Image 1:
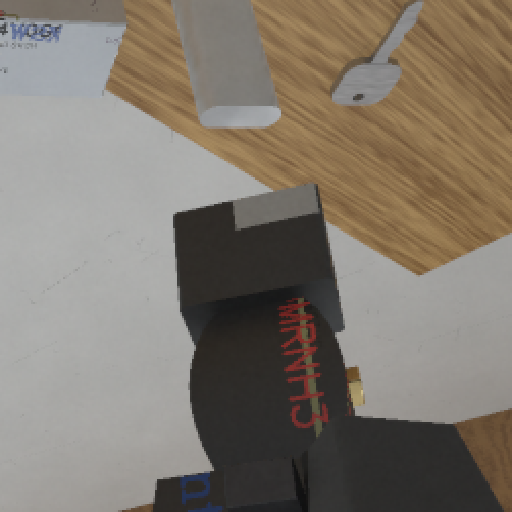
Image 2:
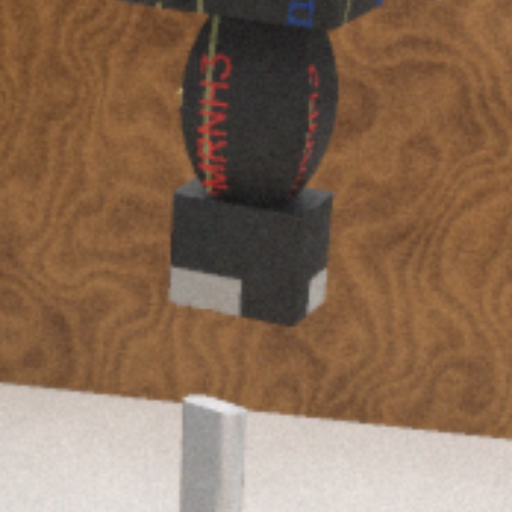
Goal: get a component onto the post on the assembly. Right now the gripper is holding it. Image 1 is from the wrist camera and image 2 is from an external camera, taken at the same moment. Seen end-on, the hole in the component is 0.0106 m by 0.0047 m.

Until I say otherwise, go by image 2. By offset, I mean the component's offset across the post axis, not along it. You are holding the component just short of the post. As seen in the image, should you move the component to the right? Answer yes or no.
No
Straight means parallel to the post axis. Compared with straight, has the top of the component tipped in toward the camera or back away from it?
It has tipped 11.1 degrees in toward the camera.
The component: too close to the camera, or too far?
Too far
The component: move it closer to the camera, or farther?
Closer
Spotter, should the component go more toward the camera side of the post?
Yes
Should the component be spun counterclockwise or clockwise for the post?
Clockwise
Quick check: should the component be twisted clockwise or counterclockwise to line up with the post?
clockwise
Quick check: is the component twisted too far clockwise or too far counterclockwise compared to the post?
counterclockwise
